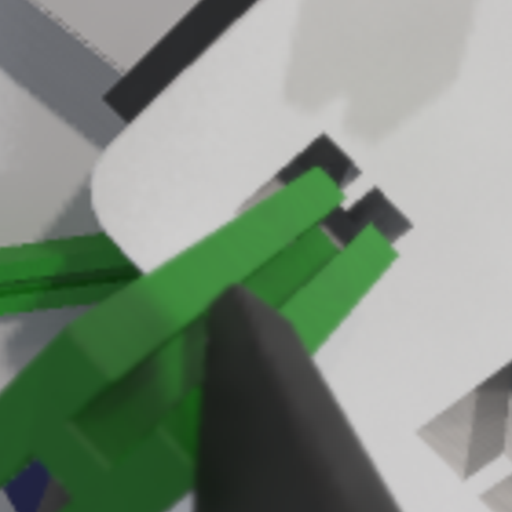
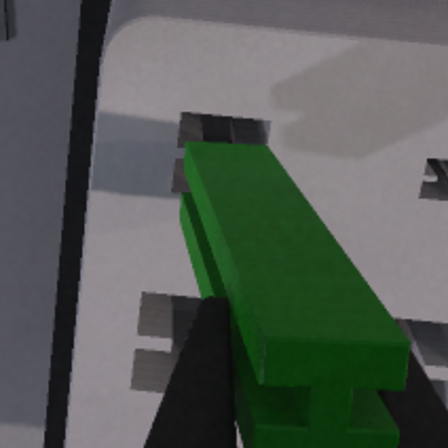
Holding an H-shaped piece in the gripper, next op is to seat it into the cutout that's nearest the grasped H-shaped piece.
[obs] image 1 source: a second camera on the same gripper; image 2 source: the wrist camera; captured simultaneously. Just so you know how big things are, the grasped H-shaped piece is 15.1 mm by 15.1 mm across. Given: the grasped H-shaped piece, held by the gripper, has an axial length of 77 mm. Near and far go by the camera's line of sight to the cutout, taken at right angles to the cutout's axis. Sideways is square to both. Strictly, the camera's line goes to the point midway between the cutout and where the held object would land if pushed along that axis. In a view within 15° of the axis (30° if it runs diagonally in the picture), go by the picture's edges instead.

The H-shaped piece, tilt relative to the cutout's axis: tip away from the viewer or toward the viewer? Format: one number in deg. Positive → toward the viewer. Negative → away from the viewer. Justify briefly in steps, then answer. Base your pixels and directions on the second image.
Tip at (222, 182)
50 mm back along its center line: (277, 298)
If it were straight, that would be at (247, 349)
The difference has a component of 44.3 px toward the viewer
At about 6.51 px/mm, that's 44.3 / 6.51 = 6.8 mm
Its rear end leans asin(6.8 / 50) = 8° that way, so its tip points away from the viewer
Answer: -8

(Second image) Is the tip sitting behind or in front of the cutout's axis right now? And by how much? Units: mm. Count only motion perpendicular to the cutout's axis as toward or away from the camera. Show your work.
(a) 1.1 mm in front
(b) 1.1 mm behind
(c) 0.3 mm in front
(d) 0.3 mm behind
The second image: tip at (222, 182), cutout at (220, 157)
The first image: tip at (317, 248), cutout at (322, 219)
Let g be the gap along the axis, d the offset away from the second image's camera, and s the offset to the right in the second image
s ≈ -0.3 mm
In the second image it looks 4.6 mm out along the axis: 0.42 g + 0.91 d = 4.6
In the first image it looks 1.1 mm across the axis (right is positive): 0.99 d + 0.1 s = 1.1
Solving: g = 8.5 mm, d = 1.1 mm
Answer: b

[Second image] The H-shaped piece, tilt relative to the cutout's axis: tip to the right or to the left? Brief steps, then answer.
Tip at (222, 182)
50 mm back along its center line: (277, 298)
If it were straight, that would be at (247, 349)
The difference has a component of 37.2 px to the right
At about 7.63 px/mm, that's 37.2 / 7.63 = 4.9 mm
Its rear end leans asin(4.9 / 50) = 6° that way, so its tip points to the left
Answer: Left
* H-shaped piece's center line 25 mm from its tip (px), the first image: (262, 295)
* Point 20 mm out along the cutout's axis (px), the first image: (293, 276)
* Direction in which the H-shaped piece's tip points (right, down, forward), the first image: [0.28, -0.29, 0.92]
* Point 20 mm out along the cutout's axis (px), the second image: (227, 206)
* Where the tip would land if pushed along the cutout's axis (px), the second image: (219, 162)
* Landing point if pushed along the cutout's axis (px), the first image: (328, 225)
